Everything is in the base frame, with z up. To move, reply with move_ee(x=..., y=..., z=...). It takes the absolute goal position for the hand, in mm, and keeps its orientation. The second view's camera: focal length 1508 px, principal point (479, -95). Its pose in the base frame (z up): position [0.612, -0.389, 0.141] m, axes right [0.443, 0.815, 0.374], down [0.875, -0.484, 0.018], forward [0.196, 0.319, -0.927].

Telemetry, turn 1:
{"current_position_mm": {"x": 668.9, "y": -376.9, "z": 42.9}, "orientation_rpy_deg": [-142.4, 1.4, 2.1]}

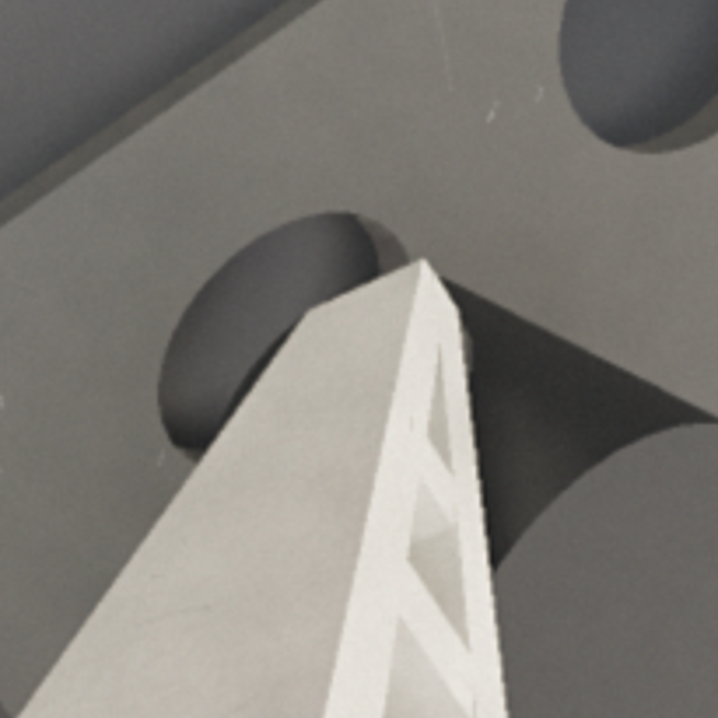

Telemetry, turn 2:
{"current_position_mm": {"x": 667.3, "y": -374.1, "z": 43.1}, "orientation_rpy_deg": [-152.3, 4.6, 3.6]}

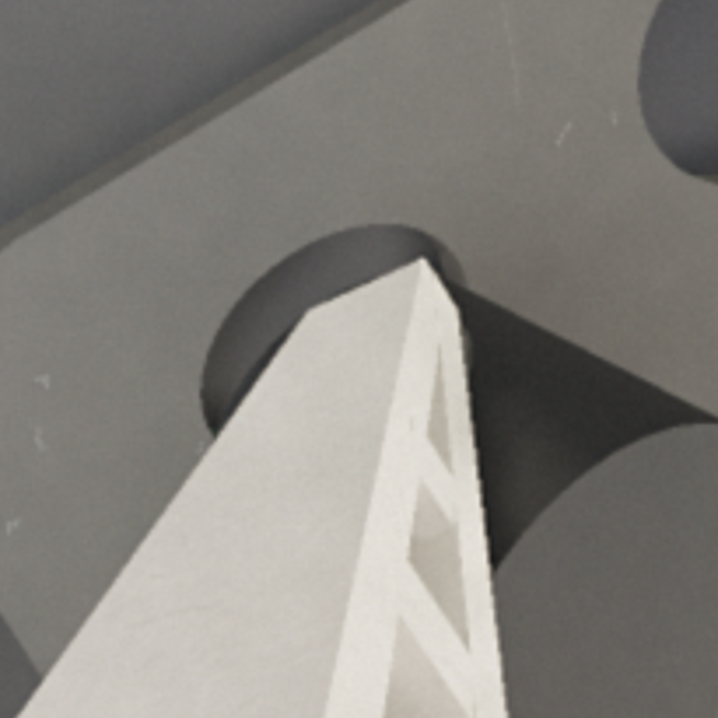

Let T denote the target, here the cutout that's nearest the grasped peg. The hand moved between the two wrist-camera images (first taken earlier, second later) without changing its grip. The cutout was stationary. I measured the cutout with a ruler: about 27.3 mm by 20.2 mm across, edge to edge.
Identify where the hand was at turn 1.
{"x": 668.9, "y": -376.9, "z": 42.9}
